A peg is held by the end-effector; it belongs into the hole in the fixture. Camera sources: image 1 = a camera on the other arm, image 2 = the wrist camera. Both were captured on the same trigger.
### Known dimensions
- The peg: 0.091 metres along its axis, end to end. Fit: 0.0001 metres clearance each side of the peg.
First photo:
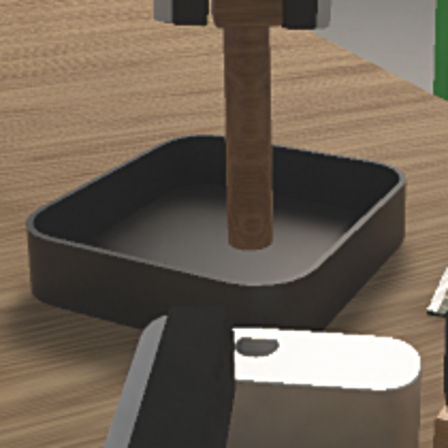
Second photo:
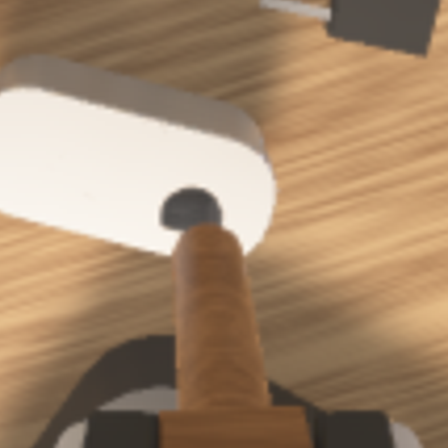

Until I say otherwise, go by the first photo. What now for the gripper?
Swing the peg's rear end 3 degrees closer to the camera, pivoting on its tip. Roll it 16 degrees clockwise, as seen from its rear end. Move the peg 1.2 mm right and 6.2 mm farther from the camera. Then guide it straight in.

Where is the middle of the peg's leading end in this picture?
x=250, y=242

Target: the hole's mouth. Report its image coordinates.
x=256, y=345

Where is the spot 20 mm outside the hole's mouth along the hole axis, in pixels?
x=255, y=284

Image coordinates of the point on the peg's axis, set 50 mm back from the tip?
x=247, y=69

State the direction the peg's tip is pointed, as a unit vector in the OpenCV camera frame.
[0.00, 0.98, 0.20]

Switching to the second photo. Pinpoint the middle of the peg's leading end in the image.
x=207, y=255

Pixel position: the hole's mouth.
x=191, y=216

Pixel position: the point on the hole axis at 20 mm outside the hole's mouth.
x=195, y=253

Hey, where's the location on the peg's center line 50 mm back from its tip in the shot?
x=224, y=408

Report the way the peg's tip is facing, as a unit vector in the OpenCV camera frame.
[-0.07, -0.31, 0.95]

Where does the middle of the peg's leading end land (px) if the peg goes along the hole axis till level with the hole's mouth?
x=199, y=188

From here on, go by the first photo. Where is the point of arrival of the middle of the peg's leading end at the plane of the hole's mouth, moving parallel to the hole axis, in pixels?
x=252, y=356

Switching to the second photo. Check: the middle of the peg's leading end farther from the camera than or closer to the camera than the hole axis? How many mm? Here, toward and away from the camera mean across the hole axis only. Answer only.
closer, 5.9 mm

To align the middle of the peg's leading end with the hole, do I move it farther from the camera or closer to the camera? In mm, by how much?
farther, 5.9 mm
